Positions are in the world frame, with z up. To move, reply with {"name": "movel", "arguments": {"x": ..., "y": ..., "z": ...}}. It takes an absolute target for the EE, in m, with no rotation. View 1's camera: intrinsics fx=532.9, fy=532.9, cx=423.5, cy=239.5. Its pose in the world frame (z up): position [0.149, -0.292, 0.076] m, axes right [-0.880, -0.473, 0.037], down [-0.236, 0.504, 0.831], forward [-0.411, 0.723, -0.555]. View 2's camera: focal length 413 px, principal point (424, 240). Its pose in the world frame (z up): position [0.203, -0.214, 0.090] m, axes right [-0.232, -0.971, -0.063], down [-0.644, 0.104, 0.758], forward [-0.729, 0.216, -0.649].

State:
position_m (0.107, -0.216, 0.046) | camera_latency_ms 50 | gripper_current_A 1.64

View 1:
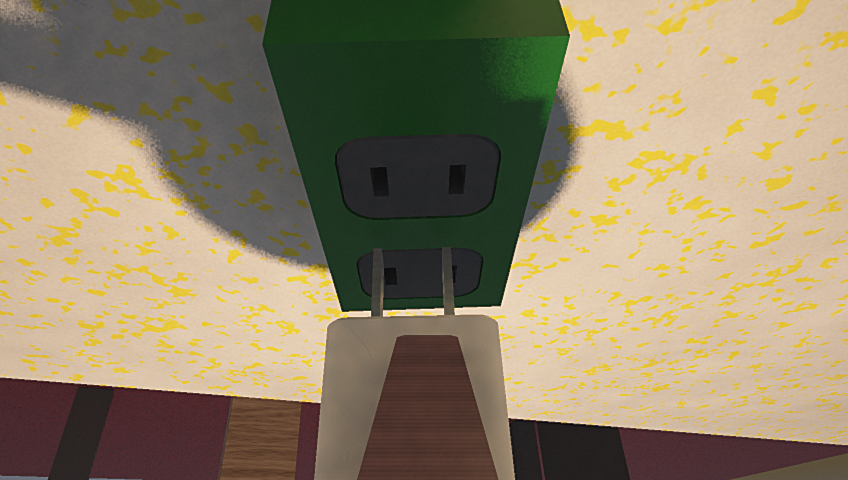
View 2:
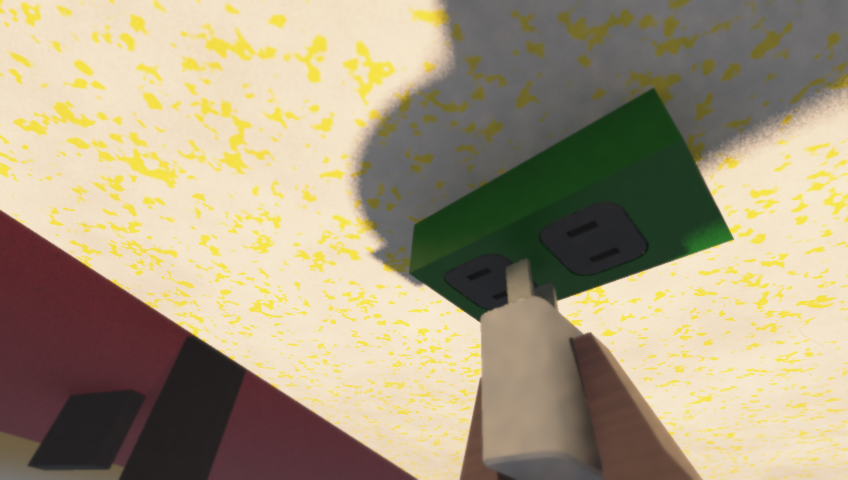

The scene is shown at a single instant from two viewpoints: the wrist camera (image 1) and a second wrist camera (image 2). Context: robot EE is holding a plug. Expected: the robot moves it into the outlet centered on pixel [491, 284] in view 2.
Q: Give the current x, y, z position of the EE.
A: (0.107, -0.216, 0.046)
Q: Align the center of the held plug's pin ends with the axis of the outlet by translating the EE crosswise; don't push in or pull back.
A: {"name": "movel", "arguments": {"x": 0.099, "y": -0.205, "z": 0.046}}
